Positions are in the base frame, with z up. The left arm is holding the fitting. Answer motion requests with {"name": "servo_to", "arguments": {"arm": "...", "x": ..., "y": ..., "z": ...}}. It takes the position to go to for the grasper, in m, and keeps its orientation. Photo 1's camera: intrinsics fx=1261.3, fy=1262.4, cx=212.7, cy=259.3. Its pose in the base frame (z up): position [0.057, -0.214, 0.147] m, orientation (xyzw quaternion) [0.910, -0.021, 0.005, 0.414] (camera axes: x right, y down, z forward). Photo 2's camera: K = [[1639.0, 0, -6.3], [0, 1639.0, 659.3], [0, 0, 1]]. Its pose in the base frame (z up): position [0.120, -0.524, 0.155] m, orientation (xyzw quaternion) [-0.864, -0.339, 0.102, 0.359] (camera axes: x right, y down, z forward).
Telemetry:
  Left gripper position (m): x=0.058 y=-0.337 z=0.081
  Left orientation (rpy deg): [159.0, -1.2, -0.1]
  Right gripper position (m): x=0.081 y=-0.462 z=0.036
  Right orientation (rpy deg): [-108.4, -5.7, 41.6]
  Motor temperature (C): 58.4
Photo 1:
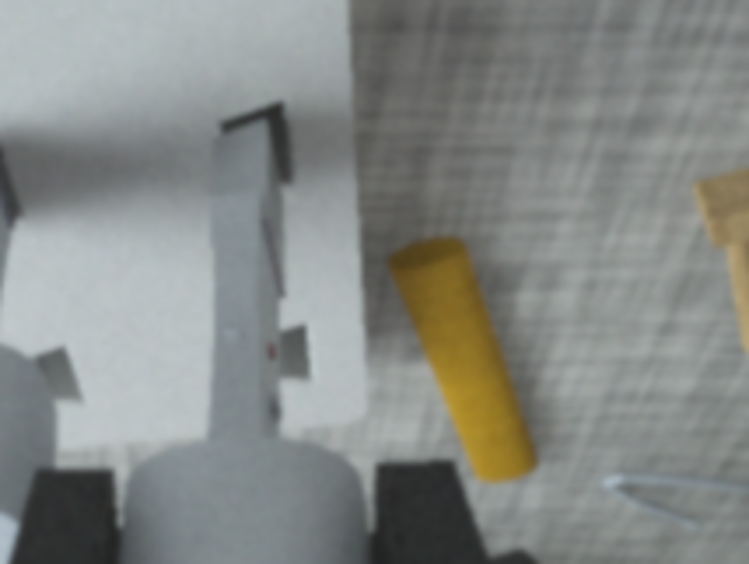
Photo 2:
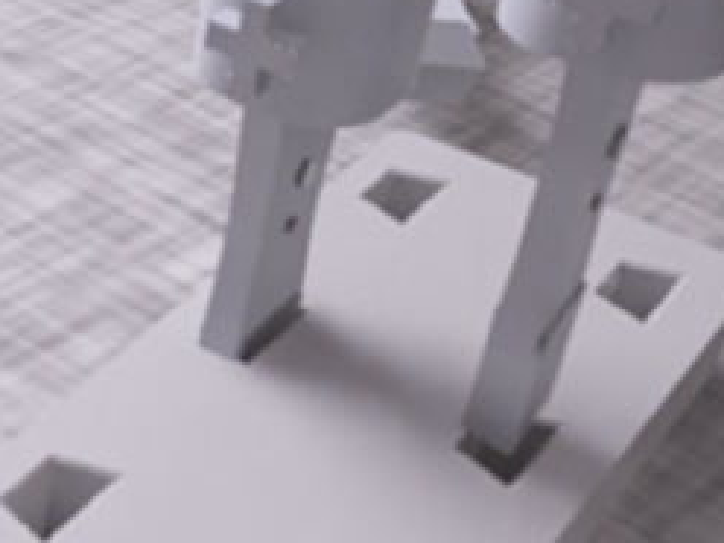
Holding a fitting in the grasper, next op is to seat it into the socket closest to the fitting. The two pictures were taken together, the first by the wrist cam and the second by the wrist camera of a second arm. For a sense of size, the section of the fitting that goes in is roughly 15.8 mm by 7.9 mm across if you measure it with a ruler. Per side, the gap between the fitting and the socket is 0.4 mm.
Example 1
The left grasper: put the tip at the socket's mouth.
{"name": "servo_to", "arguments": {"arm": "left", "x": 0.060, "y": -0.338, "z": 0.078}}
